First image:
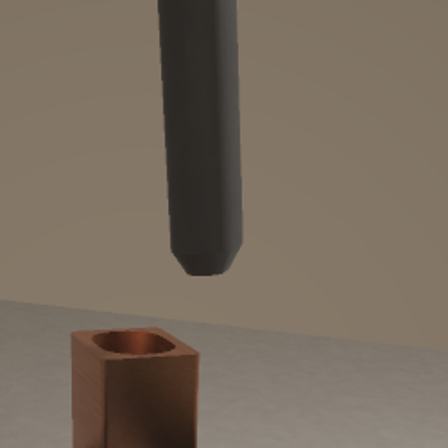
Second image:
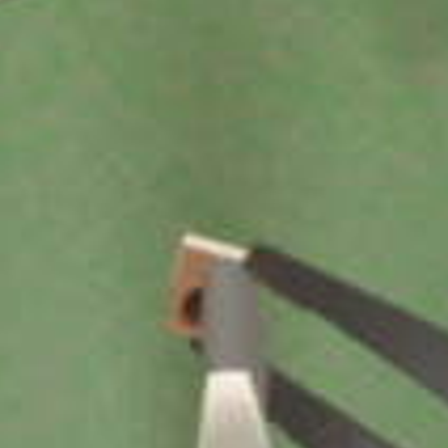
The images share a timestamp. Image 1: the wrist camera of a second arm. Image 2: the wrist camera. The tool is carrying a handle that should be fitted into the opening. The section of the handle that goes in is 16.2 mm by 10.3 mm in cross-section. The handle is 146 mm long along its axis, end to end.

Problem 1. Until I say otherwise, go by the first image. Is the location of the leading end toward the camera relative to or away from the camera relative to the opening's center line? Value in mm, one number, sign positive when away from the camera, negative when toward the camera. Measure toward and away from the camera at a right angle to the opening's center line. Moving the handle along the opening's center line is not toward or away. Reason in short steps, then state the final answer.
The first image: leading end at [208, 270], opening at [132, 342]
The second image: leading end at [231, 279], opening at [213, 312]
Let g be the gap along the axis, d the offset away from the first image's camera, and s the offset to the right in the first image
s ≈ 12.4 mm
In the first image it looks 11.8 mm out along the axis: 0.98 g + 0.21 d - 0.01 s = 11.8
In the second image it looks 4.9 mm across the axis (right is positive): -0.77 d + 0.64 s = 4.9
Solving: g = 11.3 mm, d = 3.9 mm
Answer: 3.9
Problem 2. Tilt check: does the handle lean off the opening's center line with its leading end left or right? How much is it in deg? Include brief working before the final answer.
Leading end at [208, 270]
30 mm back along its center line: [200, 76]
If it were straight, that would be at [214, 76]
The difference has a component of 14.2 px left
At about 6.47 px/mm, that's 14.2 / 6.47 = 2.2 mm
Its rear end leans asin(2.2 / 30) = 4° that way, so its leading end points right
Answer: Right, 4 degrees
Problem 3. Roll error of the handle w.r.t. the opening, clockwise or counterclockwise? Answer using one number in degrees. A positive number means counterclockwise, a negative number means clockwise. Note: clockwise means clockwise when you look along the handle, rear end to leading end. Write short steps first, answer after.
Across its leading end, its midline runs from [190, 270] to [226, 270]
Matched to the opening, that would run from [190, 272] to [225, 268]
So it's rolled about 36° clockwise
Answer: -36
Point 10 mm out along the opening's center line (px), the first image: [132, 281]
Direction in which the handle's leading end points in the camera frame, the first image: [0.06, 0.94, 0.34]
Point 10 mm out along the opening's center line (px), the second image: [214, 323]
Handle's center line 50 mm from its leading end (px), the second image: [234, 358]
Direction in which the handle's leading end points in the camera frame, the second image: [0.05, -0.29, 0.95]
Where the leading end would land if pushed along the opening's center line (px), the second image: [229, 268]
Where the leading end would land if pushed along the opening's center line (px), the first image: [206, 338]
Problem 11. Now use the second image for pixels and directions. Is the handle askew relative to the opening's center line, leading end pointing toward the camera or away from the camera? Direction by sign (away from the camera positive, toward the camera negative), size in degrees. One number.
-4
